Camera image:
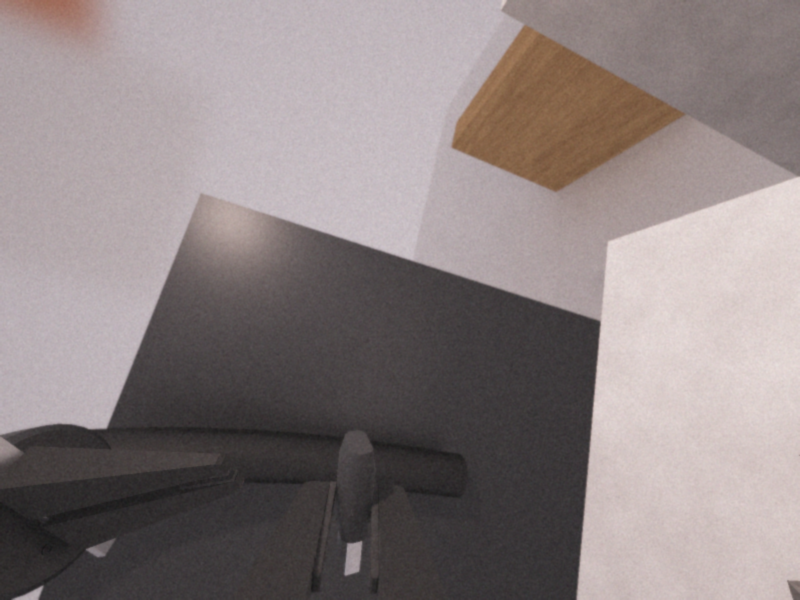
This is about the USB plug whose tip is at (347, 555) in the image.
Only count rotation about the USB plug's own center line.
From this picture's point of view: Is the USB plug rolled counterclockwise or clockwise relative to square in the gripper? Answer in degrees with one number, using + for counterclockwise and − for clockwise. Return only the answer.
+18

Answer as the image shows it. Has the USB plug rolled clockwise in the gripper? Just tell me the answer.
No

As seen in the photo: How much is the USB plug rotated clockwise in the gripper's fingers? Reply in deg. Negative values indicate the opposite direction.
-18
